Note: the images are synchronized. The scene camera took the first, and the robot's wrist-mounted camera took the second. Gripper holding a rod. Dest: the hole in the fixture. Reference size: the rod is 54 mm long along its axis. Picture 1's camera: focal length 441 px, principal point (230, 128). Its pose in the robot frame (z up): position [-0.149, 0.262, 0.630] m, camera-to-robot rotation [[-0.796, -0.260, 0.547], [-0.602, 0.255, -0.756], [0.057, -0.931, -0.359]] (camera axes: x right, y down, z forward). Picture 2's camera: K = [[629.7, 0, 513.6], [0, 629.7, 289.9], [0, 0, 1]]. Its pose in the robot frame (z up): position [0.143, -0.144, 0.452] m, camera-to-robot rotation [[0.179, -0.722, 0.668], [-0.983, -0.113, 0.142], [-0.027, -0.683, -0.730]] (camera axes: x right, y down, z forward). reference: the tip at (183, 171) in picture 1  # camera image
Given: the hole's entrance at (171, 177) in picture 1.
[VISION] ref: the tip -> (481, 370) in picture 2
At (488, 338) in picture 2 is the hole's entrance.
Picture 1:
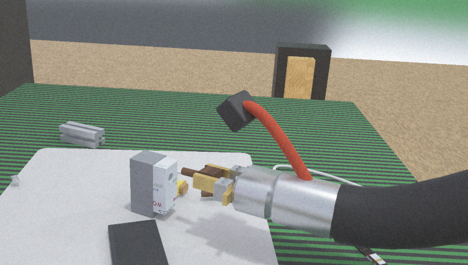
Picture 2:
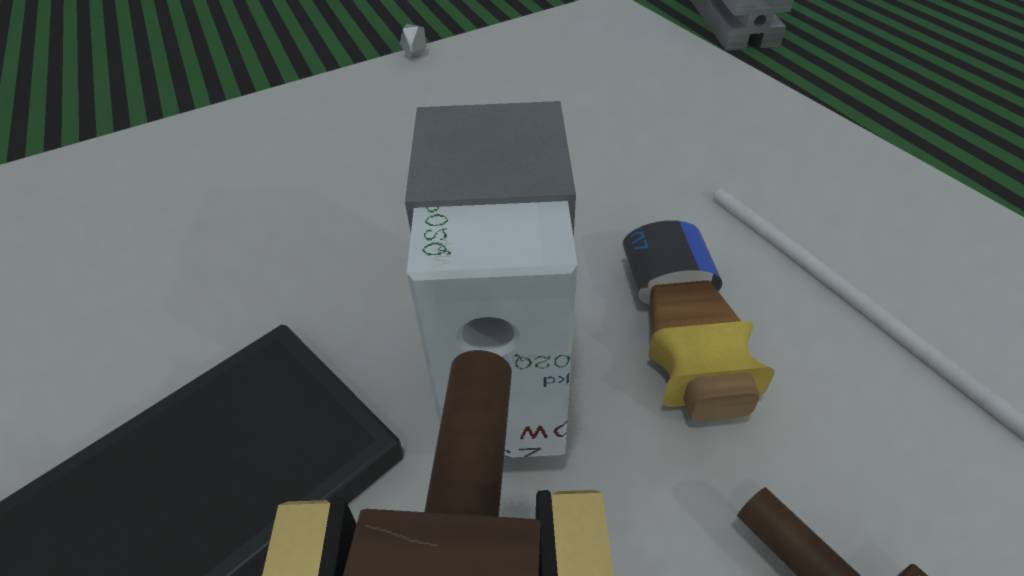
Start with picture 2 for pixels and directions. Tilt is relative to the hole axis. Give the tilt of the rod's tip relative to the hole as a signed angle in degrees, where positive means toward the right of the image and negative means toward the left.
+6°

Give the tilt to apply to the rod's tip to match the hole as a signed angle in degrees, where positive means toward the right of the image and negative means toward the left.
-6°

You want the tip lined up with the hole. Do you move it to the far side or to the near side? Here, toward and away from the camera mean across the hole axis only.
far side

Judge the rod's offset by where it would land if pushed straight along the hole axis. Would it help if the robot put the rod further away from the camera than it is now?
Yes

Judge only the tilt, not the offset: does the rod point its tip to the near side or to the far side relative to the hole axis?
far side
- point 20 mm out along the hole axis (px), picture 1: (183, 181)
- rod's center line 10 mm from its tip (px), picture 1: (189, 172)
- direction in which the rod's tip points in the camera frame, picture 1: [-0.86, -0.16, 0.48]
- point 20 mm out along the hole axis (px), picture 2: (489, 423)
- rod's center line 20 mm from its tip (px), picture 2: (466, 477)
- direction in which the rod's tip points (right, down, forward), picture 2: [0.07, -0.68, 0.73]
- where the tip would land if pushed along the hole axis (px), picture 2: (481, 288)
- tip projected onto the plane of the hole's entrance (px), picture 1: (170, 167)

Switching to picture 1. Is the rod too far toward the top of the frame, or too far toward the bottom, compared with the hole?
Too far toward the top

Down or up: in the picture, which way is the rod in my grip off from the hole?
up
